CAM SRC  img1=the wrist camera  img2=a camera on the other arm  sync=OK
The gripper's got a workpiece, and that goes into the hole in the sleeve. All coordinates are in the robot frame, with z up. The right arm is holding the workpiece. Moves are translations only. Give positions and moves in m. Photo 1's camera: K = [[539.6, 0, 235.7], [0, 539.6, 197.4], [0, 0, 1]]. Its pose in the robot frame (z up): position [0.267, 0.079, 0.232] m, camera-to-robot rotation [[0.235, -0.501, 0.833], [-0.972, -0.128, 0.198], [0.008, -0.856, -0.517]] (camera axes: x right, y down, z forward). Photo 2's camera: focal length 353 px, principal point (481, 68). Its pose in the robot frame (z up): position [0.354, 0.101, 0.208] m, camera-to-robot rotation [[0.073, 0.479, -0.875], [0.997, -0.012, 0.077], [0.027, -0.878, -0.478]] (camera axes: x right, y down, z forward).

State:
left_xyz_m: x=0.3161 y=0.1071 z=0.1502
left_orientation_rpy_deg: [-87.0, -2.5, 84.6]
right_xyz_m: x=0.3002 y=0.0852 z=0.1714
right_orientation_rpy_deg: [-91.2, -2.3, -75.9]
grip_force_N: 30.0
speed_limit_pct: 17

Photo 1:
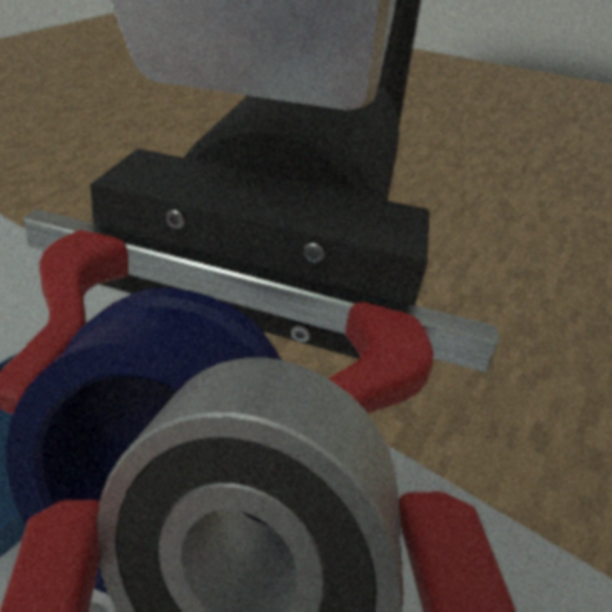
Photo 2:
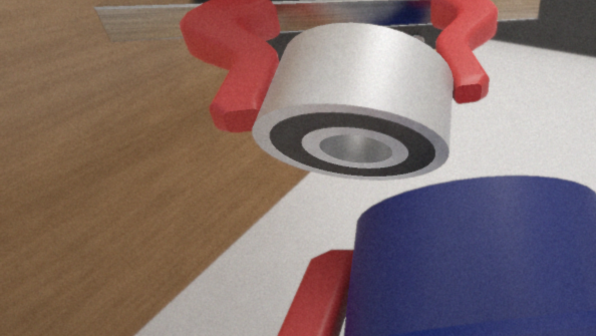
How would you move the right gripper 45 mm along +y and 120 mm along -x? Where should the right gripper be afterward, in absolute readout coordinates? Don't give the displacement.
x=0.1802 y=0.1302 z=0.1714
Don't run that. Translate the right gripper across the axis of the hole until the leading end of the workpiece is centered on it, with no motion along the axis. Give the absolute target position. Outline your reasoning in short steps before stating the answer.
Now at x=0.3002 y=0.0852 z=0.1714
Move by x=-0.0052 y=0.0207 z=-0.0103
x: 0.3002 - 0.0052 = 0.2950
y: 0.0852 + 0.0207 = 0.1059
z: 0.1714 - 0.0103 = 0.1611
So: x=0.2950 y=0.1059 z=0.1611
